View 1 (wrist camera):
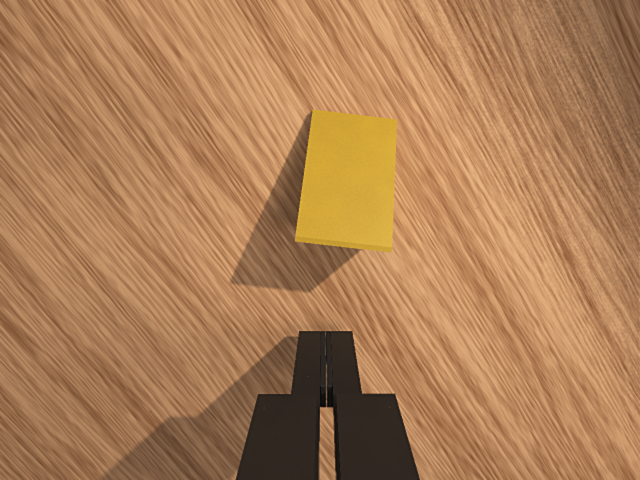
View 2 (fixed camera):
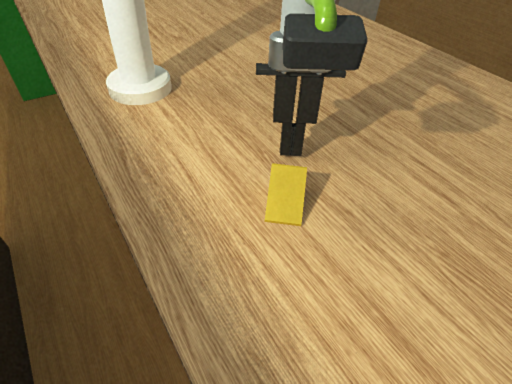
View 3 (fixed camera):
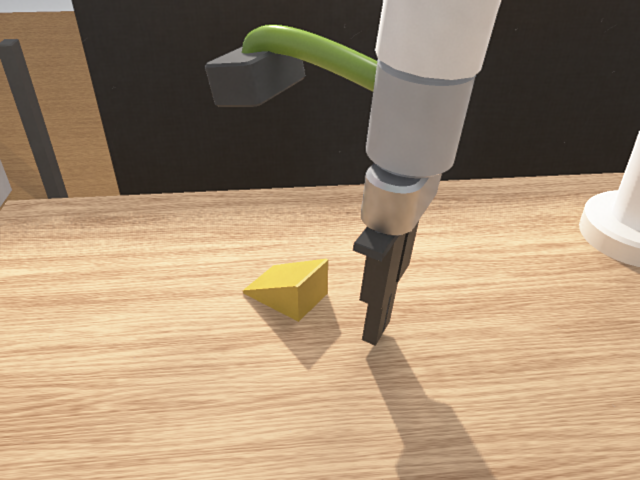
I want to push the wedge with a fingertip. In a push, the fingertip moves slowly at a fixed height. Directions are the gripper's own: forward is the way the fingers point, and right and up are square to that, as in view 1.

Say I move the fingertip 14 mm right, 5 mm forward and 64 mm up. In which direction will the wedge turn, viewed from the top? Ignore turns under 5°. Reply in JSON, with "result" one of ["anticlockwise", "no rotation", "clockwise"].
{"result": "anticlockwise"}

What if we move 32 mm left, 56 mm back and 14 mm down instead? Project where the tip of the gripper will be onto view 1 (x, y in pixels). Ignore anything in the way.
[229, 472]

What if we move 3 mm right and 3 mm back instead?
[332, 342]
